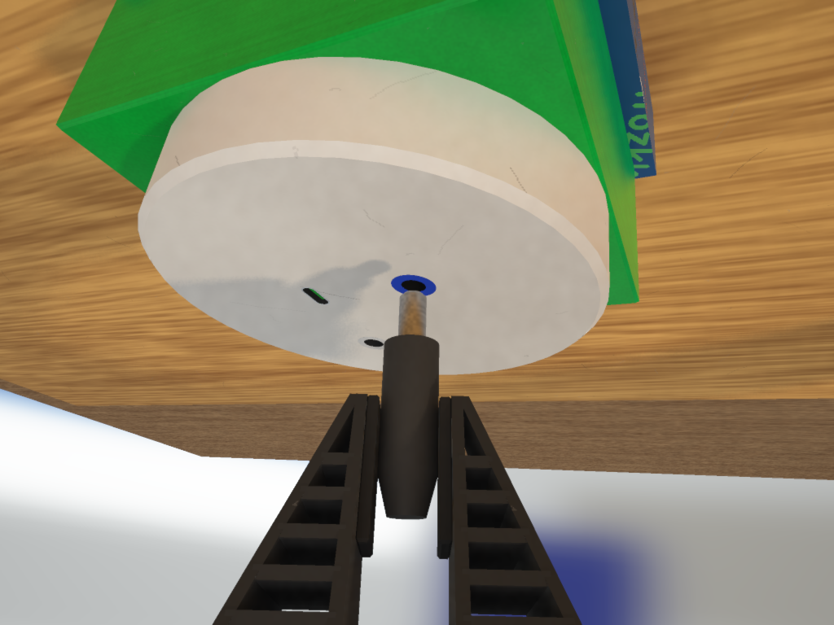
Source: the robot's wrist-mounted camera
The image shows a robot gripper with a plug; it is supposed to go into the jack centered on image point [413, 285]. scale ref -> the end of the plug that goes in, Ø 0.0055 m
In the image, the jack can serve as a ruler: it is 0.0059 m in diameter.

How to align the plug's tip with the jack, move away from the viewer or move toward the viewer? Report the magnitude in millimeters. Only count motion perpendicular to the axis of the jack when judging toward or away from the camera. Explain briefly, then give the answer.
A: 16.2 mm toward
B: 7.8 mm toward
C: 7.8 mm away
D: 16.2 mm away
Tip at (413, 294), jack at (413, 285)
Gap along the axis ≈ 10.2 mm
Pushed straight in, it lands at (419, 251)
Its miss has a component of 34.8 px toward the viewer
Scale that way ≈ 2.15 px/mm
Offset = 34.8 / 2.15 = 16.2 mm
So: D
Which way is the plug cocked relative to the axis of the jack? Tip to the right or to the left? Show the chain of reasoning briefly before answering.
Tip at (413, 294)
30 mm back along its center line: (408, 442)
If it were straight, that would be at (392, 441)
The difference has a component of 16.1 px to the right
At about 5.5 px/mm, that's 16.1 / 5.5 = 2.9 mm
Its back end leans asin(2.9 / 30) = 6° that way, so its tip points to the left
So: left
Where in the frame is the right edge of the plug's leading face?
(422, 295)
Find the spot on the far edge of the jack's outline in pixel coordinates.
(412, 291)
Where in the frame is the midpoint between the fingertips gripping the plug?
(409, 407)
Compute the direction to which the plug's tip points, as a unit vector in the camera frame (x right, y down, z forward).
[0.02, -0.90, 0.43]
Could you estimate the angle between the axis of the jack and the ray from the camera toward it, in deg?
63°
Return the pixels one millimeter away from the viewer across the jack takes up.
1.9
